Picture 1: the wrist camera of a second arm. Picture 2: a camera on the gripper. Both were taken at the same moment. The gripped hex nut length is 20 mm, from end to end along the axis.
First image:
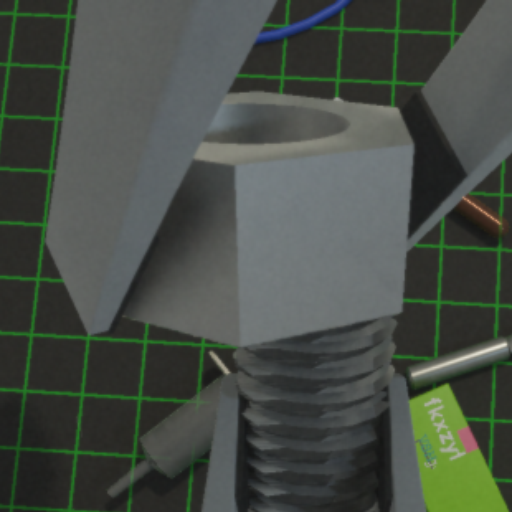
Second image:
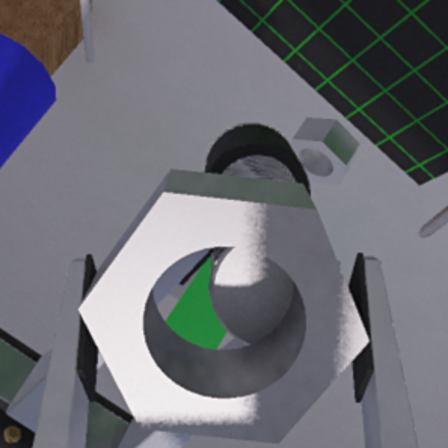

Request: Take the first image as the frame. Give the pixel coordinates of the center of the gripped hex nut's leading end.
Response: (252,280)

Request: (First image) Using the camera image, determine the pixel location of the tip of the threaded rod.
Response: (313,272)

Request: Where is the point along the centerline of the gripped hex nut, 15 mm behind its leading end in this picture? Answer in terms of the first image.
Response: (249,166)

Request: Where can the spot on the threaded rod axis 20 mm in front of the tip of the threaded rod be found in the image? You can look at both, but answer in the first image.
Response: (313,122)

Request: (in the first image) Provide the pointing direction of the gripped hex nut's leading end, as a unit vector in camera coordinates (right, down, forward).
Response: [-0.02, 0.86, 0.51]

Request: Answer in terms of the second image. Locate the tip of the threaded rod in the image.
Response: (275,291)

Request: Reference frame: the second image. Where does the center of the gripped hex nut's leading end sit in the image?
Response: (222,284)

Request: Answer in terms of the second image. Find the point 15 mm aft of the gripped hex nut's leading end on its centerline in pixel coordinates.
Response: (223,313)

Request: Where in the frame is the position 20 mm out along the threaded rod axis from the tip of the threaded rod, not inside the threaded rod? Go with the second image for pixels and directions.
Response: (283,330)

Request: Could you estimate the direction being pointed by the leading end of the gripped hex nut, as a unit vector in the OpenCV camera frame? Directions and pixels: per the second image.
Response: [0.03, -0.35, 0.94]

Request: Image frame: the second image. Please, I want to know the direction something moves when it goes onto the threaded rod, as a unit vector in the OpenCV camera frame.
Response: [0.04, -0.34, 0.94]

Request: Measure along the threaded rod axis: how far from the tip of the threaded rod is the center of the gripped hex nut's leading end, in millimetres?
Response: 1 mm

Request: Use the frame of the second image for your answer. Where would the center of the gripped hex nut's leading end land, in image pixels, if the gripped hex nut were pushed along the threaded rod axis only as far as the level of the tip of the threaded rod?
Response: (222,283)

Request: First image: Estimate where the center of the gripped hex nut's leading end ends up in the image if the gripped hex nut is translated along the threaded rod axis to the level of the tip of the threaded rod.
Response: (252,283)

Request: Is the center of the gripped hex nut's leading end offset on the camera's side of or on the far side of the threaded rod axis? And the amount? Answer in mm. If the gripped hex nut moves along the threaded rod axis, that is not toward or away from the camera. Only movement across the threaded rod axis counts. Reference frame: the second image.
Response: 3 mm to the camera's side

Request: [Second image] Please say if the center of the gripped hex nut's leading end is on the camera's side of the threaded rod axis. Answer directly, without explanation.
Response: Yes

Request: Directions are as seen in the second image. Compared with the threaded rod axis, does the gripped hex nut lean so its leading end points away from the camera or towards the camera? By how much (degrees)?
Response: 1° towards

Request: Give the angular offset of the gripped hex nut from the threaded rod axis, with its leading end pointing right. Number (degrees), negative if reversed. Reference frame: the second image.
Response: 0

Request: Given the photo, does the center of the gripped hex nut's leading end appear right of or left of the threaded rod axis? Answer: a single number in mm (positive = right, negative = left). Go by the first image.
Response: -8

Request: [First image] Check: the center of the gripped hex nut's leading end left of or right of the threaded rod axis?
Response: Left
